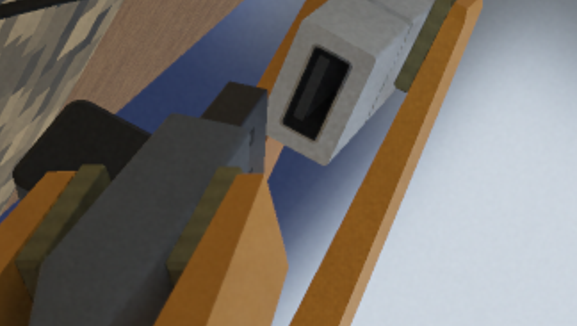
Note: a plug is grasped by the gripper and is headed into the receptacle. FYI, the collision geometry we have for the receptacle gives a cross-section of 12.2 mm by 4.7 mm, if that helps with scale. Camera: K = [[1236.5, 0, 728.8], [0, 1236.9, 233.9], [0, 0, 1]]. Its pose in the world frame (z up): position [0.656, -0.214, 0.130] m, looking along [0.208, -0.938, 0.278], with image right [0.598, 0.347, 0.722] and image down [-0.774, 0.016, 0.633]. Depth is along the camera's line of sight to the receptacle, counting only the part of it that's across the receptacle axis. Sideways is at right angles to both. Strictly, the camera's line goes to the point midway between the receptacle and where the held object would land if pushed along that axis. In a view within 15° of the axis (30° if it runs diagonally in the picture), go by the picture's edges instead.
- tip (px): (246, 130)
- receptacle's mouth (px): (315, 94)
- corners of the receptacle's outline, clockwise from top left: (315, 45), (350, 64), (315, 141), (281, 123)
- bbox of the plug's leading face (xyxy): [225, 79, 269, 178]
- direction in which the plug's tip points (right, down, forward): [0.00, -0.53, 0.85]
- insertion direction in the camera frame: [0.09, -0.46, 0.88]
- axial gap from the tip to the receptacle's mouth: 14 mm
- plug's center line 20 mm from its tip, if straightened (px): (161, 206)
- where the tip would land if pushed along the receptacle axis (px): (294, 87)
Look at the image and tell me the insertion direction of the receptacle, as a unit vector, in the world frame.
[0.59, -0.81, 0.02]
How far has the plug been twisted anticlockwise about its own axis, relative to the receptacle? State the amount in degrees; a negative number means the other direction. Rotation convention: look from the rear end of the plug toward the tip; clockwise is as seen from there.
+16
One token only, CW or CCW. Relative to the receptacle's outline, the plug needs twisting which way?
CW
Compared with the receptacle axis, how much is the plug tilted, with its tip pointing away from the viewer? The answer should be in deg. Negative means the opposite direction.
+1
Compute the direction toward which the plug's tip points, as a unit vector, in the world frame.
[0.59, -0.80, -0.10]
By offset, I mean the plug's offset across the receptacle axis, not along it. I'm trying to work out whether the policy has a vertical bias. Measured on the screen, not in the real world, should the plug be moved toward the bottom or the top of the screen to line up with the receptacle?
Bottom
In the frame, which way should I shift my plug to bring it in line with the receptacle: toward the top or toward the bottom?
bottom
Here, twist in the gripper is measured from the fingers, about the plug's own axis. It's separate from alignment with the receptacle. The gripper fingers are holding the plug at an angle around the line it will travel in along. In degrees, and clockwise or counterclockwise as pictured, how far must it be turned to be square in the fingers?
13 degrees, counterclockwise
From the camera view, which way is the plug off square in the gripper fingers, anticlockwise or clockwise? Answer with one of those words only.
clockwise
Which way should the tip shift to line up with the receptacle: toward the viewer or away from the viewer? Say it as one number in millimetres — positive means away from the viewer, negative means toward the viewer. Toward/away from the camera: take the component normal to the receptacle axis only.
-1
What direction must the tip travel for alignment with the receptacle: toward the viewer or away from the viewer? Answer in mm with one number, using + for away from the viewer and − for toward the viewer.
-1
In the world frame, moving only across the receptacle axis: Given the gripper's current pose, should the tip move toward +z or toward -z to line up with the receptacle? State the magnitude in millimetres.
2 mm +z
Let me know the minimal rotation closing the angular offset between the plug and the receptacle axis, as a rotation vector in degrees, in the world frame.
[-5, -4, 0]
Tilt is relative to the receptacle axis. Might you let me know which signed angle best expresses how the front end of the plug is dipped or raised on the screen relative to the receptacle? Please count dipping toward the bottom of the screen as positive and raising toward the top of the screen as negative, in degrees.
-7°
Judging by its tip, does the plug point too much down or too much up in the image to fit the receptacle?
up
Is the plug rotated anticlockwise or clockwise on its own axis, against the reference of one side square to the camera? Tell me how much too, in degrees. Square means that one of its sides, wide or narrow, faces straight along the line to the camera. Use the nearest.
27° anticlockwise
